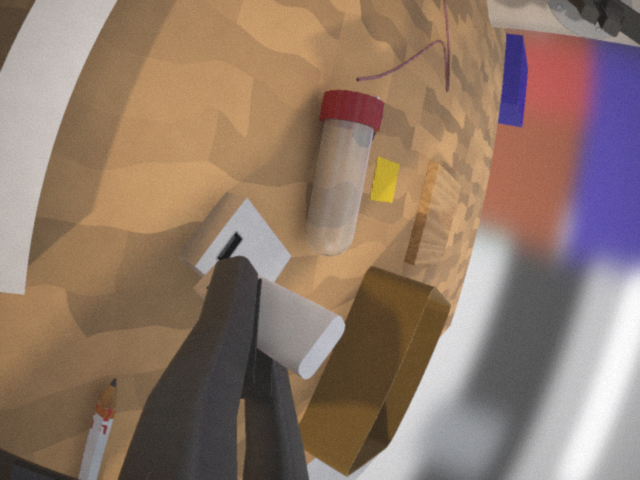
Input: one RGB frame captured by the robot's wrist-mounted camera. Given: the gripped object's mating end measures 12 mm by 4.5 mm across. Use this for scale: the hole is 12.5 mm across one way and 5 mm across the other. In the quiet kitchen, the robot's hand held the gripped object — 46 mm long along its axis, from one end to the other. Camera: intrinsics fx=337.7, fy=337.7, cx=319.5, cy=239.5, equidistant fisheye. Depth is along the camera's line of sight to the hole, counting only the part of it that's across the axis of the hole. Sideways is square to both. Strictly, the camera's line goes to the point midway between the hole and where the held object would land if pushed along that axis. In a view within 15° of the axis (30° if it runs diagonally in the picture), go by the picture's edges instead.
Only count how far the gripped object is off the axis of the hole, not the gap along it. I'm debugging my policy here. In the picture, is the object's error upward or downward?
Downward
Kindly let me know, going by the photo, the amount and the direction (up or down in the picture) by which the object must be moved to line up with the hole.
Up, 12 mm
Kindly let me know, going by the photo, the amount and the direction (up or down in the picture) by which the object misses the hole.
Down, 12 mm
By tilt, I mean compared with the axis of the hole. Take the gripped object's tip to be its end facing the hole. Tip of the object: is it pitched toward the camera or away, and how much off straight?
Away, 2°
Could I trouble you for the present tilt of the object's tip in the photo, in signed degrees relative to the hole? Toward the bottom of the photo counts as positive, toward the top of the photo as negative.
-2°
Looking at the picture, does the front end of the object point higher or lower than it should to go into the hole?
higher
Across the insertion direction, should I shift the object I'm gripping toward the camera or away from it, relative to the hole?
I should shift it away from the camera.
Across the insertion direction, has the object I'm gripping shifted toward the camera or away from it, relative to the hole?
It has shifted toward the camera.
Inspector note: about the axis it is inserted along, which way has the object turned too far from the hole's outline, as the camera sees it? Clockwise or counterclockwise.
clockwise
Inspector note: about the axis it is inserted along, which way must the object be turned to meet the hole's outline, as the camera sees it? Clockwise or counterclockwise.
counterclockwise
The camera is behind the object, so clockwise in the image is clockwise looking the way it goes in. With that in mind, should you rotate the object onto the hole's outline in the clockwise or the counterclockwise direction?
Rotate it in the counterclockwise direction.
